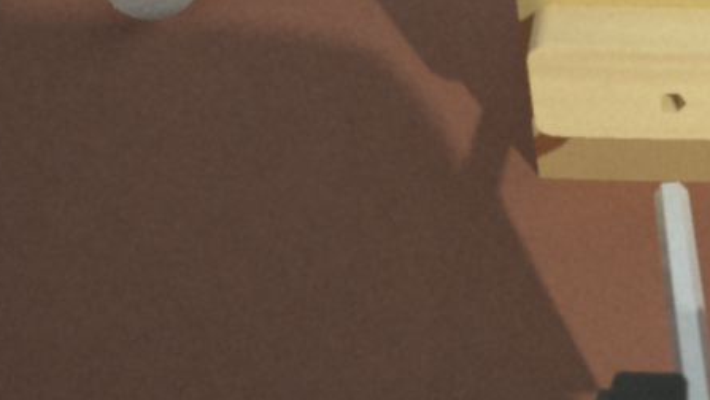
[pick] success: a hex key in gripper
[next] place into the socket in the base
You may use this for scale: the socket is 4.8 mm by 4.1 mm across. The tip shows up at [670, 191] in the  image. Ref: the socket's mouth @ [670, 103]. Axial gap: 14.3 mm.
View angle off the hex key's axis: 47°
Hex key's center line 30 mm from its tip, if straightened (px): [675, 397]
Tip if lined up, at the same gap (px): [671, 182]
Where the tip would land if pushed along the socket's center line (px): [669, 111]
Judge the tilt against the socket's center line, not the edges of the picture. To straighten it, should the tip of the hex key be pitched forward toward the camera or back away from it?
The tip should be pitched forward toward the camera.
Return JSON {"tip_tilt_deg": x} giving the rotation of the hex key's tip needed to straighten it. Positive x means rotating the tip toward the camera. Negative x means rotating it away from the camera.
{"tip_tilt_deg": 8}
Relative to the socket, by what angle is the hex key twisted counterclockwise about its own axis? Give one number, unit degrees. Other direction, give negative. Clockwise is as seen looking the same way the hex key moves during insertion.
5
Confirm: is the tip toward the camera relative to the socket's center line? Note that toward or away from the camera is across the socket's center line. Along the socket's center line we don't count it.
No
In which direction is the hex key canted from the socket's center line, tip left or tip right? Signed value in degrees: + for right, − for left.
-4
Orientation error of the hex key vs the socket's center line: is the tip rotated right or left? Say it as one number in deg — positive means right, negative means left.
-4
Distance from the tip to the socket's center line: 2 mm
